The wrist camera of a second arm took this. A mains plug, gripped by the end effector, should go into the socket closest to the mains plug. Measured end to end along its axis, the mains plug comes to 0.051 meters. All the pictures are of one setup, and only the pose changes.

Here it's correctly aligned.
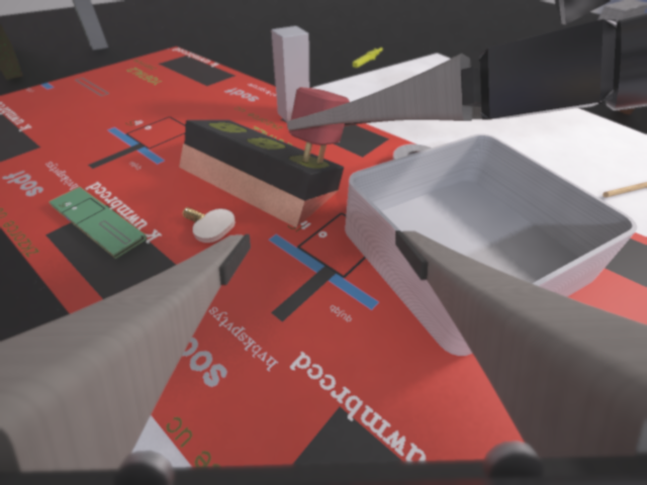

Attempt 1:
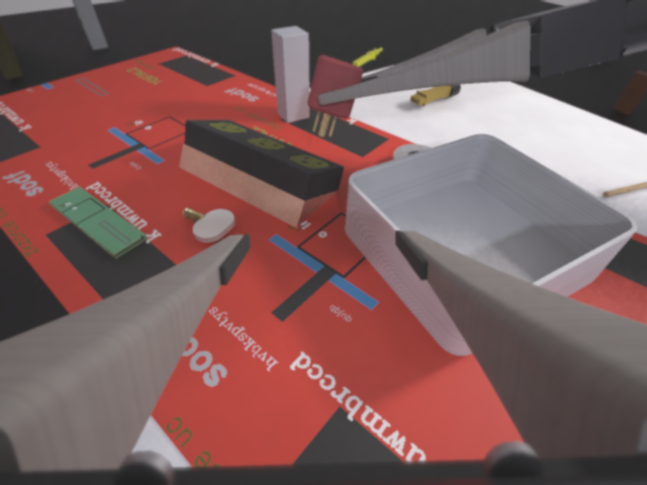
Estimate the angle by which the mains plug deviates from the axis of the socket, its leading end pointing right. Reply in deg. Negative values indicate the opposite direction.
-2.7
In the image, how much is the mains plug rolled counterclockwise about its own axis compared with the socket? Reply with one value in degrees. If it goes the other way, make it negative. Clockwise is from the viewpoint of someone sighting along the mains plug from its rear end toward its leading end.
30.6
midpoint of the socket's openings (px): (309, 161)
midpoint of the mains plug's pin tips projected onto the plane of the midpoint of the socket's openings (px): (315, 164)

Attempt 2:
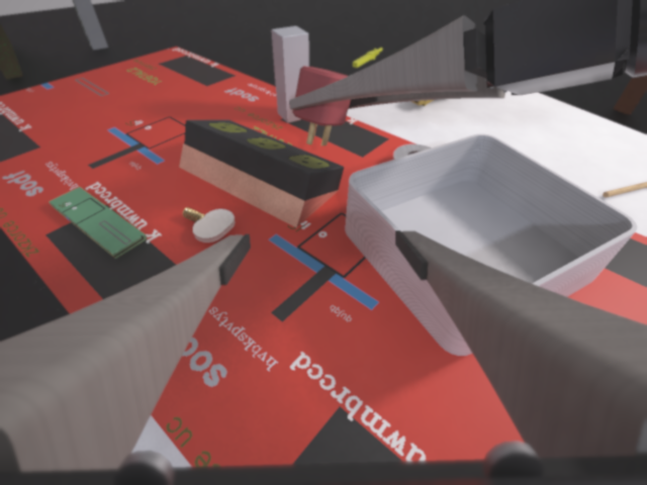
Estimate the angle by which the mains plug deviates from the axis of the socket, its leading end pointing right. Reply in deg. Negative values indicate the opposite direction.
0.2
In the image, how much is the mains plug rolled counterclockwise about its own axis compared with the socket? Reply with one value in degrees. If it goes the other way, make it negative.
0.0
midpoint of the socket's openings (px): (309, 161)
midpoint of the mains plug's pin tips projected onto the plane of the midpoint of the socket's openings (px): (309, 161)

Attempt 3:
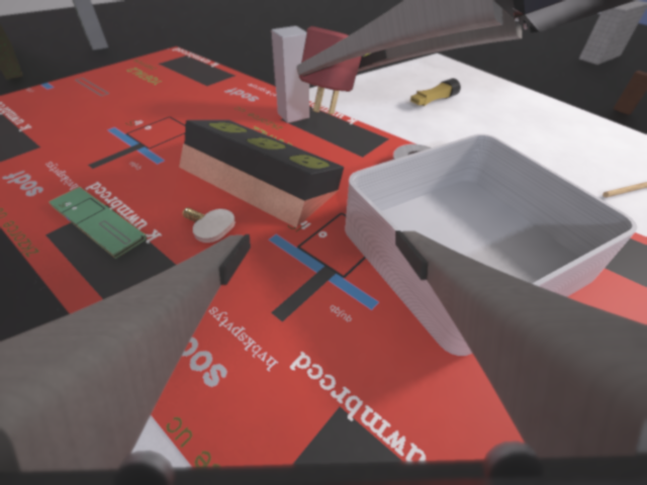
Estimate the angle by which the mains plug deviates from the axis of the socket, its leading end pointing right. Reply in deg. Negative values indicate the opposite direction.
0.1
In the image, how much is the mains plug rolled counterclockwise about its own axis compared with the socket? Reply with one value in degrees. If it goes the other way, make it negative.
0.0
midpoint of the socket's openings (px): (309, 161)
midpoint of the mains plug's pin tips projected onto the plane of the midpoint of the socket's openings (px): (309, 161)
